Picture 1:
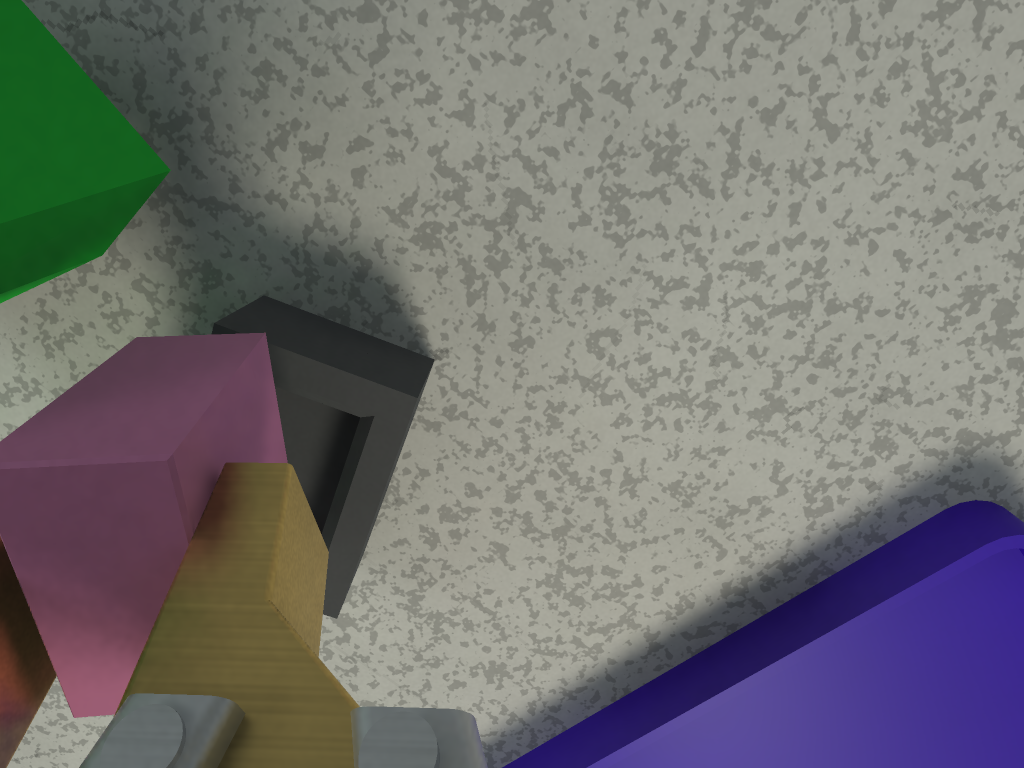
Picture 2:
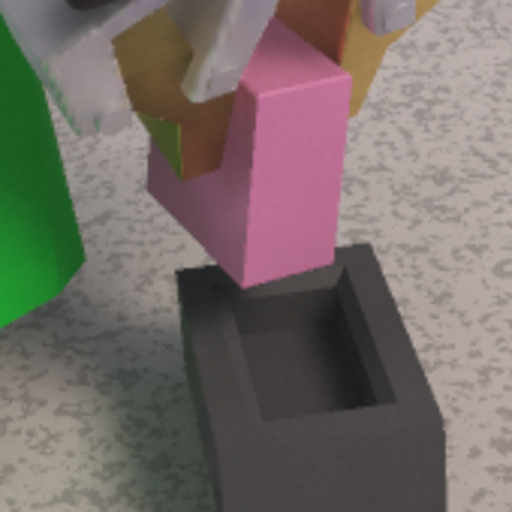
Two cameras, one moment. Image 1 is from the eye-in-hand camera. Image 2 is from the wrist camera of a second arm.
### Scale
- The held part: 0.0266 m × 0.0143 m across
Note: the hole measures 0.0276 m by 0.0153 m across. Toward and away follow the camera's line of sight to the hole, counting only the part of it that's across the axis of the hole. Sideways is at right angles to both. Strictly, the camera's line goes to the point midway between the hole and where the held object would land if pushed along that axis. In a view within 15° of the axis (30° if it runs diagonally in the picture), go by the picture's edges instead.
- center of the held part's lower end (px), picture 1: x=224, y=435
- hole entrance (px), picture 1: x=281, y=484
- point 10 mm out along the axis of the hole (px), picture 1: x=254, y=521
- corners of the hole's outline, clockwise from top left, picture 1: x=251, y=385, x=357, y=422, x=307, y=572, x=211, y=541
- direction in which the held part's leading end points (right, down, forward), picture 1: [-0.10, -0.41, 0.91]
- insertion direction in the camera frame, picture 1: [0.03, -0.36, 0.93]
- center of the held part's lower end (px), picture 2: x=236, y=228
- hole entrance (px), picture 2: x=300, y=339
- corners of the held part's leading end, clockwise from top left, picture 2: x=146, y=193, x=231, y=172, x=333, y=265, x=242, y=290
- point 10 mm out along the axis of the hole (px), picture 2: x=295, y=278
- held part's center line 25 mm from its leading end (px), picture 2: x=249, y=68
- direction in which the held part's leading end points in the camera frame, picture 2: [-0.04, 0.92, 0.40]
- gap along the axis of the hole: 11 mm
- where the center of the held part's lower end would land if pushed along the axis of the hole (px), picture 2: x=242, y=296
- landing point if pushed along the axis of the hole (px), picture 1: x=260, y=401
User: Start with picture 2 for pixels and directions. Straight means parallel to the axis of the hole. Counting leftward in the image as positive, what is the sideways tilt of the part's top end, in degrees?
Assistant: -8°
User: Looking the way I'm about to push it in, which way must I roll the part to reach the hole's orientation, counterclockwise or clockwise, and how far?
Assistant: Clockwise, 22°.
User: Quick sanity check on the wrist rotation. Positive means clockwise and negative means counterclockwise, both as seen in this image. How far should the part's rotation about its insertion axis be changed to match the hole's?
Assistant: 22°
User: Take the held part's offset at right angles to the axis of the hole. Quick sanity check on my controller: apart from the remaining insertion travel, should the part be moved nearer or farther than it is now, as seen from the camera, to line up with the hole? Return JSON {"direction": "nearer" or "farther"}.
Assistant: {"direction": "nearer"}
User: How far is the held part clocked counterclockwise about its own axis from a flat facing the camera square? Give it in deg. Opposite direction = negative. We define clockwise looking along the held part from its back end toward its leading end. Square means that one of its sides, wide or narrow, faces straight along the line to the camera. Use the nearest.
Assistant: 33
